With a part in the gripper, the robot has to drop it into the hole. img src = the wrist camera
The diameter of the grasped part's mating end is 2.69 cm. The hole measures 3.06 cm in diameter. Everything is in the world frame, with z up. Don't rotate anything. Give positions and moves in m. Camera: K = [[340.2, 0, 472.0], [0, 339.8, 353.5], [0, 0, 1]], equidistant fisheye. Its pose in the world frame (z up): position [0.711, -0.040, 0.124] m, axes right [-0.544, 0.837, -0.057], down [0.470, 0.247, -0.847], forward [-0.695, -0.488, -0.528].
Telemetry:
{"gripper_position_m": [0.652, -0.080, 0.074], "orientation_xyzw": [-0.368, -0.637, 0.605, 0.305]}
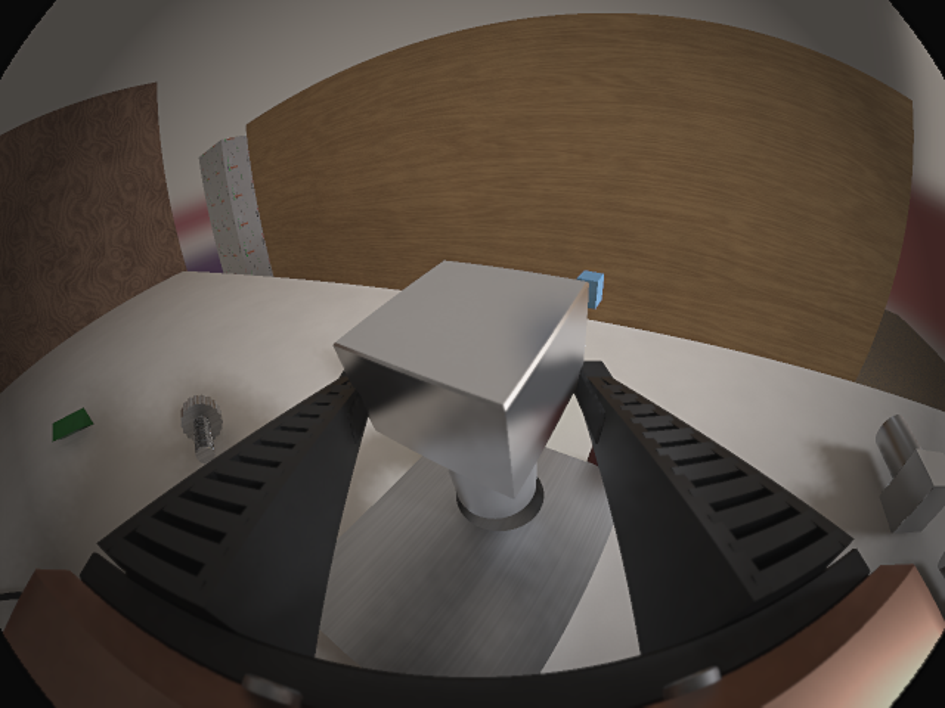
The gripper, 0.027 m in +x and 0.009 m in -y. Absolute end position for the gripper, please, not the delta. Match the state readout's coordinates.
[0.679, -0.089, 0.074]

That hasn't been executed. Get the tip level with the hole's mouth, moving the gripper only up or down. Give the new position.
[0.652, -0.080, 0.068]
